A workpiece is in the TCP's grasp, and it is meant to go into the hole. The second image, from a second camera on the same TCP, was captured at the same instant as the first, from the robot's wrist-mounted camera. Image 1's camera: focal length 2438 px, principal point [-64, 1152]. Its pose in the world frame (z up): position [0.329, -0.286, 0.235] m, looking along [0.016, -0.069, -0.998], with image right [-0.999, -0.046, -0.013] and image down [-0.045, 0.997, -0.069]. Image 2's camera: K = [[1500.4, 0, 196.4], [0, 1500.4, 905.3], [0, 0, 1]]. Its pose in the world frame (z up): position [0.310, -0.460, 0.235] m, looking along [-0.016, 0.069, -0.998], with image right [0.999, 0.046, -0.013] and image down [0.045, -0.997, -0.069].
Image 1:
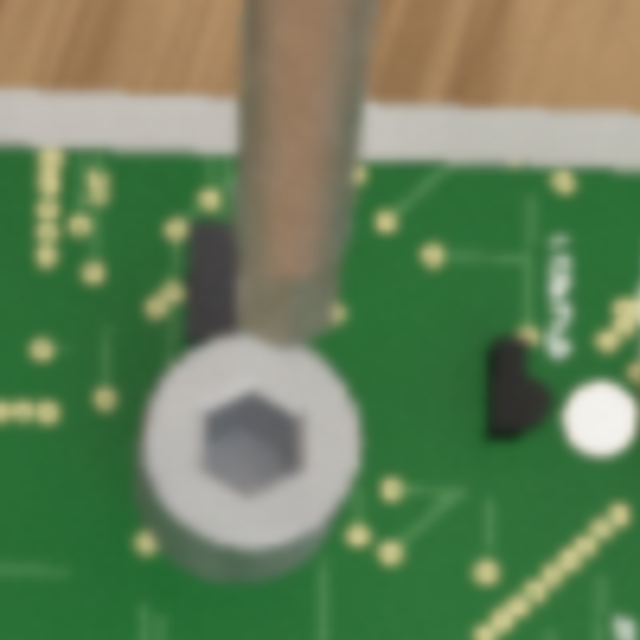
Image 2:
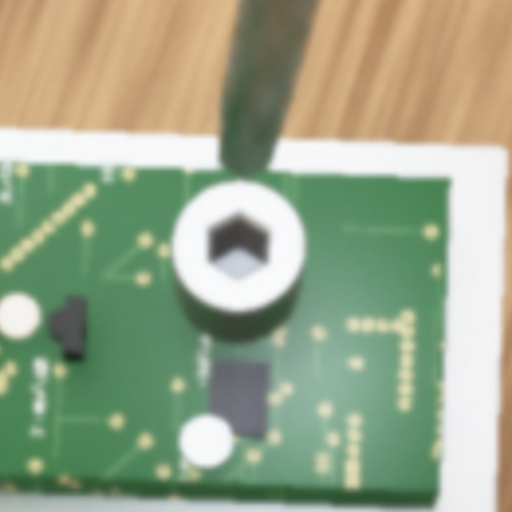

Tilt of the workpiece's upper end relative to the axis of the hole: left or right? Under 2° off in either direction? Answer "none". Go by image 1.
left
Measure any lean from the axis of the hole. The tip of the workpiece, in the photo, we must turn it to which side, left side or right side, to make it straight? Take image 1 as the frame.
left
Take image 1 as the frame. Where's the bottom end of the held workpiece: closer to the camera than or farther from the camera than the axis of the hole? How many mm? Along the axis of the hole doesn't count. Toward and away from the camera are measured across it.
farther, 0.6 mm
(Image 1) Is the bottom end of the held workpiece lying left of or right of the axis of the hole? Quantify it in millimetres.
left, 0.5 mm
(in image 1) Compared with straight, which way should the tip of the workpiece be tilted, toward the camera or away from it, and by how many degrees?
Away from the camera, 6°
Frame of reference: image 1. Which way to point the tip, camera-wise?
Away from the camera.
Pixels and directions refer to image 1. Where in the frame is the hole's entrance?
[251, 437]
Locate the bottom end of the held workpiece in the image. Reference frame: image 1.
[285, 306]
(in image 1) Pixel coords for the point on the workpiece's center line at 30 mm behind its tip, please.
[307, 34]
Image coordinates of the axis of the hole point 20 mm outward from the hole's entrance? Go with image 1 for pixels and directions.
[283, 338]
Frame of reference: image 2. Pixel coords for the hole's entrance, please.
[238, 245]
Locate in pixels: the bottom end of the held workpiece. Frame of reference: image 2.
[244, 148]
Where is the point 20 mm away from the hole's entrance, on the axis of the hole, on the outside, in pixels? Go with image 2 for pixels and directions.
[241, 159]
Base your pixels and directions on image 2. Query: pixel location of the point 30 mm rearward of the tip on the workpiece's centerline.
[276, 11]
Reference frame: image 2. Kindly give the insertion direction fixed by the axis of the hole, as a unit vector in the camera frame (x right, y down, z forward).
[0.01, 0.07, 1.00]
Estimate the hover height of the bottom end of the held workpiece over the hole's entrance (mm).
23.7 mm
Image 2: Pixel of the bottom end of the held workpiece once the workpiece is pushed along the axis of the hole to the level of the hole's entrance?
[241, 250]
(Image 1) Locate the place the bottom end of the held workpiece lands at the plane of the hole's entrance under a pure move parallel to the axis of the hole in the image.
[247, 428]
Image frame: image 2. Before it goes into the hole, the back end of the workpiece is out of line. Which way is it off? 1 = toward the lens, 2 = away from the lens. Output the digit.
1
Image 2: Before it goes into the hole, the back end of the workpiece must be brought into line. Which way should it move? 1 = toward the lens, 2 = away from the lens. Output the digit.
2
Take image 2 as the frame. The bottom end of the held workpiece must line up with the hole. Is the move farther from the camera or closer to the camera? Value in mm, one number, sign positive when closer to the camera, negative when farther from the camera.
-0.8
